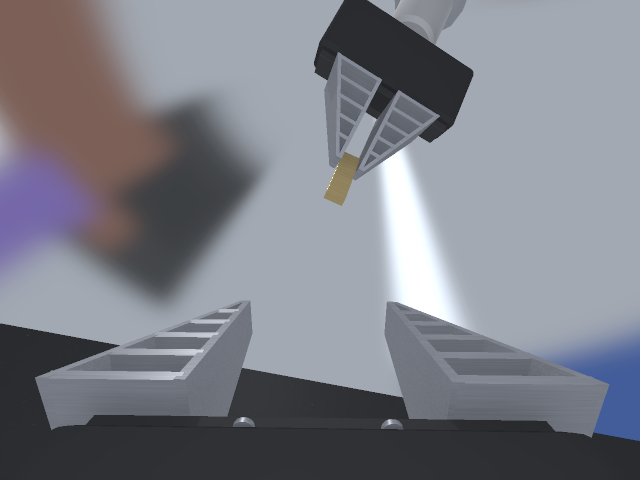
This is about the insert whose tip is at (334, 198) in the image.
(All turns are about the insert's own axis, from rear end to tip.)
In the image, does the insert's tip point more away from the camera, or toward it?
toward

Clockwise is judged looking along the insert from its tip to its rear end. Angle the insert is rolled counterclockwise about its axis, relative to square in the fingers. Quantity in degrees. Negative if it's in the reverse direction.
6.4

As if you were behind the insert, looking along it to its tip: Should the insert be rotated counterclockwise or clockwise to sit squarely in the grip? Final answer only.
counterclockwise
